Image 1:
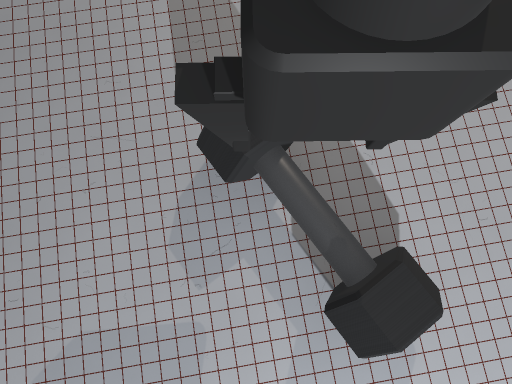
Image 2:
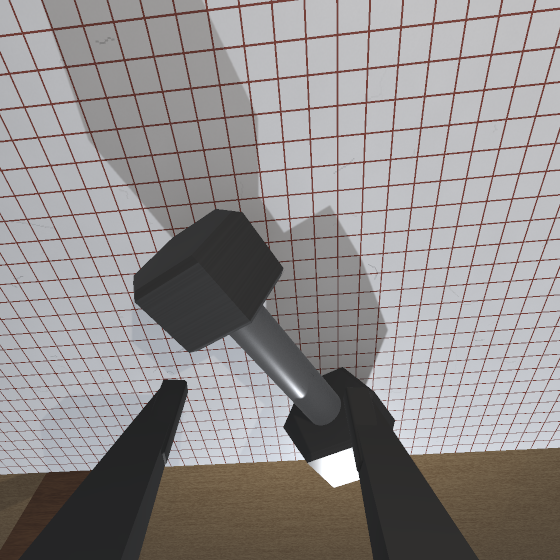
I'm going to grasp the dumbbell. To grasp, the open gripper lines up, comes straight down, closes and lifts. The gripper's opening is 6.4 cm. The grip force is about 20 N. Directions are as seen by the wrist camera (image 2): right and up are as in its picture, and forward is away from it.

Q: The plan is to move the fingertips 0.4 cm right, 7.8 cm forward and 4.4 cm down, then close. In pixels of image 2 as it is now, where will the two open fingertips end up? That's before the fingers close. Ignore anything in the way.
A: (228, 415) and (327, 418)

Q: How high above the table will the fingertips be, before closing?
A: 3.4 cm

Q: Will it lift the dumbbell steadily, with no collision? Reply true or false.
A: false

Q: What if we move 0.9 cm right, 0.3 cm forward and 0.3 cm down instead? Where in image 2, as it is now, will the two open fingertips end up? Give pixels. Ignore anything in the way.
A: (212, 390) and (364, 396)

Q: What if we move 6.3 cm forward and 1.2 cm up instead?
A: (216, 331) and (322, 336)
